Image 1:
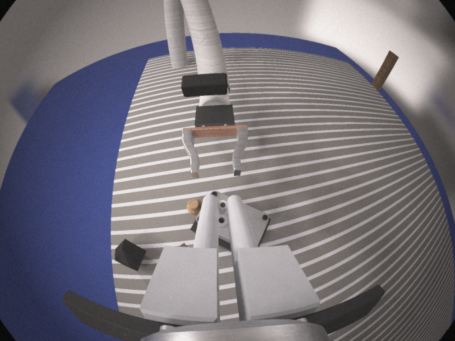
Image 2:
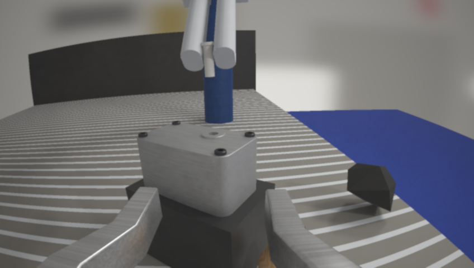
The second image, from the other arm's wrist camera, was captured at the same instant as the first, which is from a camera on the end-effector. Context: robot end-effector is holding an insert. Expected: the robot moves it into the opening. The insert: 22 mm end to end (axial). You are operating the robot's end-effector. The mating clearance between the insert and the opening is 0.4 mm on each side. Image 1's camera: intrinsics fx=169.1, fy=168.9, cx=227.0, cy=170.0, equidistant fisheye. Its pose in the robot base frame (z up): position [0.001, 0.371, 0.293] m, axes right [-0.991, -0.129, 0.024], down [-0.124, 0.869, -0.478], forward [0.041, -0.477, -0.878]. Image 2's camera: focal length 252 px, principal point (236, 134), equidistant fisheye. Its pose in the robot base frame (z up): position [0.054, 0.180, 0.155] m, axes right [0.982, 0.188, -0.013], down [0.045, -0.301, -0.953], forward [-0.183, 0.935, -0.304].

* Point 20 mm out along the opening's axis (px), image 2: (212, 103)
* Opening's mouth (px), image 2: (213, 133)
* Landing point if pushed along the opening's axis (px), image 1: (222, 220)
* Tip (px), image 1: (221, 211)
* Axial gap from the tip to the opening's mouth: 37.8 mm
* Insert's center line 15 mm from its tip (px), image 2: (208, 53)
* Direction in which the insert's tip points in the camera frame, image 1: [-0.06, 0.48, 0.88]
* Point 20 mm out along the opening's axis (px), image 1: (221, 216)
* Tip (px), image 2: (210, 76)
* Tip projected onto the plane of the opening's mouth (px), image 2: (212, 133)
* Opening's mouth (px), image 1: (221, 220)
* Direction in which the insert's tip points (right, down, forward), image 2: [0.05, 0.95, 0.30]
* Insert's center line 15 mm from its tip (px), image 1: (222, 207)

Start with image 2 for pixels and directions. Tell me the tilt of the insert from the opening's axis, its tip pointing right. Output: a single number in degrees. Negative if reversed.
2

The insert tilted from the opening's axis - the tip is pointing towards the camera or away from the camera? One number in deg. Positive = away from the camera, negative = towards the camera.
0
